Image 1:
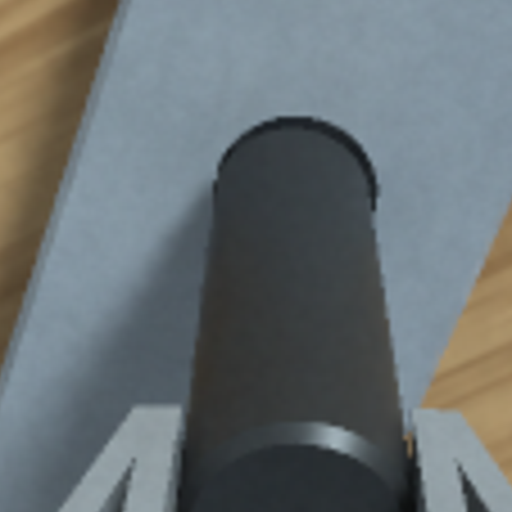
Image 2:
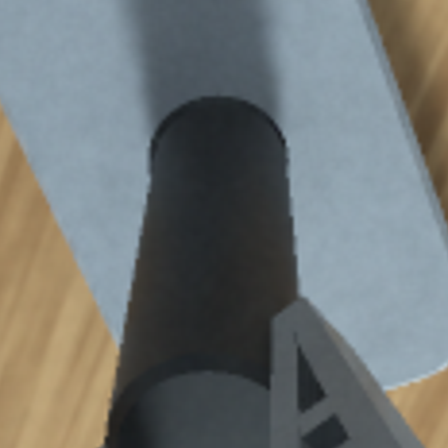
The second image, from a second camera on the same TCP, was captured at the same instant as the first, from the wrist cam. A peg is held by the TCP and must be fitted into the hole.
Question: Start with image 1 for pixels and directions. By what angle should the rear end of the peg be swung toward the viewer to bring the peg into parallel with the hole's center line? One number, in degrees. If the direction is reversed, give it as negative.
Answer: 0
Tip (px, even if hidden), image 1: (291, 197)
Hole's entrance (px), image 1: (295, 192)
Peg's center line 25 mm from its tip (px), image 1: (292, 289)
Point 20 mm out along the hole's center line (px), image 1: (295, 263)
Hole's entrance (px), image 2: (218, 162)
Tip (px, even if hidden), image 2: (220, 164)
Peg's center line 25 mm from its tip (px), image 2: (217, 242)
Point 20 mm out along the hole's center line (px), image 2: (216, 221)
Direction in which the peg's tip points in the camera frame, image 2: [0.02, -0.36, 0.93]
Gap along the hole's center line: 1.5 mm
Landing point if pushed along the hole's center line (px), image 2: (220, 160)
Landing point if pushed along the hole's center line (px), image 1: (291, 192)
